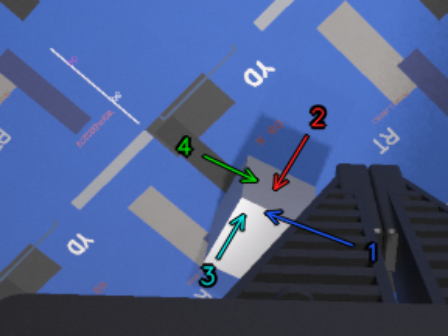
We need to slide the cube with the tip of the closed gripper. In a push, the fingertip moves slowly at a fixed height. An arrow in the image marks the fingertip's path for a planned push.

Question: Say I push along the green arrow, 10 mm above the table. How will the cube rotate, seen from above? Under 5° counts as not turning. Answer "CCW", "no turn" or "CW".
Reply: CW
